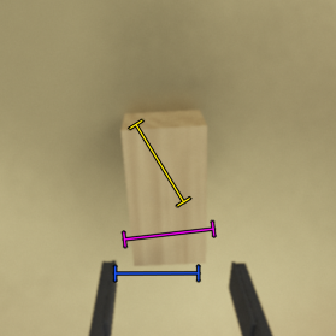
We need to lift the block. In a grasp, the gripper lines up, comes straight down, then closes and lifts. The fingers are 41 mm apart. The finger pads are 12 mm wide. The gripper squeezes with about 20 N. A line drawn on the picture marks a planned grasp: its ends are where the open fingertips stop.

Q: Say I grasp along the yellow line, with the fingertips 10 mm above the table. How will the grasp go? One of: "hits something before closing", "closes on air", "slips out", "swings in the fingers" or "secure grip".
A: hits something before closing
